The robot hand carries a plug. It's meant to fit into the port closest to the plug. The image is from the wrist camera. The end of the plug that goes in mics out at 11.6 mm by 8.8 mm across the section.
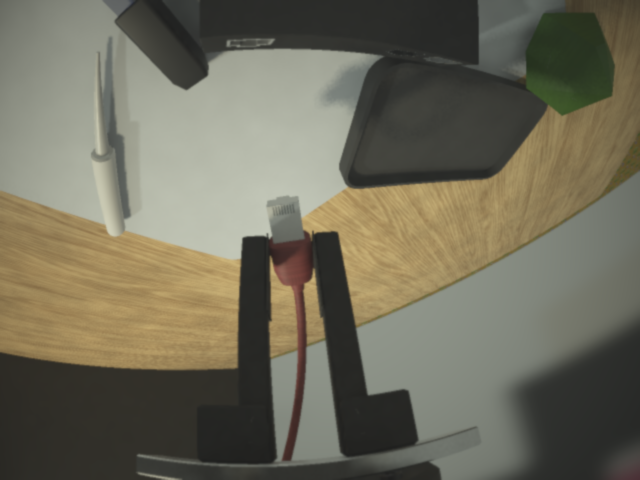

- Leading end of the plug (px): [282, 200]
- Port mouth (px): [249, 42]
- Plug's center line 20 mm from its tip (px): [291, 249]
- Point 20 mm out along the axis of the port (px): [251, 103]
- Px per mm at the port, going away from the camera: 0.6
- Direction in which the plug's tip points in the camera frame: [-0.11, -0.88, -0.46]
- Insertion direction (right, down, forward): [-0.01, -0.89, -0.45]
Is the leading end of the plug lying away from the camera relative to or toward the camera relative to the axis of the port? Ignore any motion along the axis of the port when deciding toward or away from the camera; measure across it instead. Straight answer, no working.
Away
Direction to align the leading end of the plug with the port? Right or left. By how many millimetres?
8.6 mm left
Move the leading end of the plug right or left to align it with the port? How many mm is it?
8.6 mm left
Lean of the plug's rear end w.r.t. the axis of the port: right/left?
Right
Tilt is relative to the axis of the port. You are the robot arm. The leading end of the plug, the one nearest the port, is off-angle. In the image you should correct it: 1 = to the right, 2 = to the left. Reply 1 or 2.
1
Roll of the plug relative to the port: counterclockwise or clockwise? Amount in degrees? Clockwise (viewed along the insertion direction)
12° counterclockwise
